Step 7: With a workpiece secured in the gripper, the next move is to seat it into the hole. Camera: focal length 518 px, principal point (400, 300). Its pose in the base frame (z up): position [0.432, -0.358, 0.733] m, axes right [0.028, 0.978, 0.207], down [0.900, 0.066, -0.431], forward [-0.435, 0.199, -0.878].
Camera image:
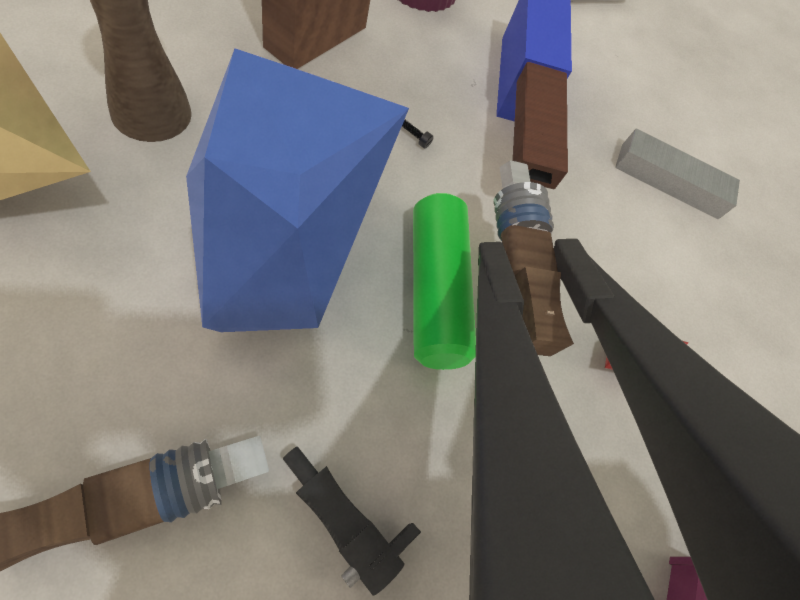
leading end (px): (515, 165)
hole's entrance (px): (539, 175)
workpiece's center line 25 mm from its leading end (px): (526, 236)
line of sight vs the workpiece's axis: 52 degrees
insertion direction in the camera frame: [0.14, -0.87, 0.46]

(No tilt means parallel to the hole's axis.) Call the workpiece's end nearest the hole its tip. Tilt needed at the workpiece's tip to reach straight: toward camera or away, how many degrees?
Away, 5°

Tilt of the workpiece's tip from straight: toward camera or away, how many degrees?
Toward, 5°

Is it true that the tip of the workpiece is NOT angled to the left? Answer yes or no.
no

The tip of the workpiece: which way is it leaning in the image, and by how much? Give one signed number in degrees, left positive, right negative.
9°

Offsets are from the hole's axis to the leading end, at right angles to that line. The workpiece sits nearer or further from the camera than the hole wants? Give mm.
Nearer, 11.1 mm.

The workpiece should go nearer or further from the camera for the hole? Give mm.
Further, 11.1 mm.

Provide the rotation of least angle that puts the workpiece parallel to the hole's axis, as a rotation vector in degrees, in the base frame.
[0, -1, -10]

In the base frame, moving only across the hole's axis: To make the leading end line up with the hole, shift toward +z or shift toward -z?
-z

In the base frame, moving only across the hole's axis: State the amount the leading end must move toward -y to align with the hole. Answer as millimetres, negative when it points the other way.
-10.9

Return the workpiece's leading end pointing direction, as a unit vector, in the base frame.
[-1.00, 0.00, 0.01]

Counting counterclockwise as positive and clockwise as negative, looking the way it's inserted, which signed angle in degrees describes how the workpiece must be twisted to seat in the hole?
8°

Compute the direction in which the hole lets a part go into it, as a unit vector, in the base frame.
[-0.98, 0.17, 0.00]
